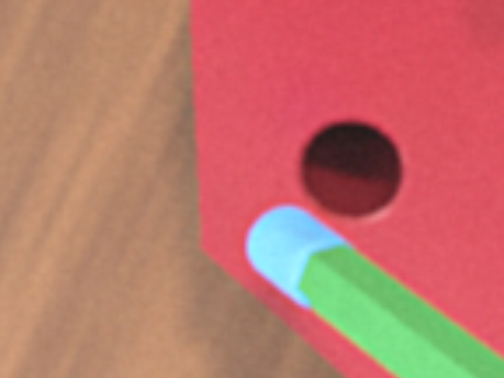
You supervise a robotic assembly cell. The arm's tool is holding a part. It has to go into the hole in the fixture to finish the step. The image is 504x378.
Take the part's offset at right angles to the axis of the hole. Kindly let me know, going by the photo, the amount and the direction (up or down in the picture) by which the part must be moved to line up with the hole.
Down, 1 mm
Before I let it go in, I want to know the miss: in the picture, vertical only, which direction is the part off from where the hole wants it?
Up
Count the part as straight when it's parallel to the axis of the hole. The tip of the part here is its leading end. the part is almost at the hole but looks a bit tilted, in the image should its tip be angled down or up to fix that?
its tip should be angled down.
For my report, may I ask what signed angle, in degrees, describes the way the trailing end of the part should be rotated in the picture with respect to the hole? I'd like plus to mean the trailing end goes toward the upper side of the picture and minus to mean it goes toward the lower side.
+9°
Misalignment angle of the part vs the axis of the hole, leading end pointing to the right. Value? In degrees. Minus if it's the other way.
-25
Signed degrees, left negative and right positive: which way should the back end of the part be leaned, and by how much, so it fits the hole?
-25°
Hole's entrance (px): (352, 170)
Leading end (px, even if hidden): (280, 239)
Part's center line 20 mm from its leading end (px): (373, 310)
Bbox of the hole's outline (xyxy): [300, 121, 404, 219]
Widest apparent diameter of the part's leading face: 55 px
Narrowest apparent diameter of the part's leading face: 48 px
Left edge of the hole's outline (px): (301, 174)
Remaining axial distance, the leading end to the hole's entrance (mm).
Unclear when looking along the axis: probably 24 to 49 mm. A look from the side would settle it.
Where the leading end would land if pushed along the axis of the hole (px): (284, 169)
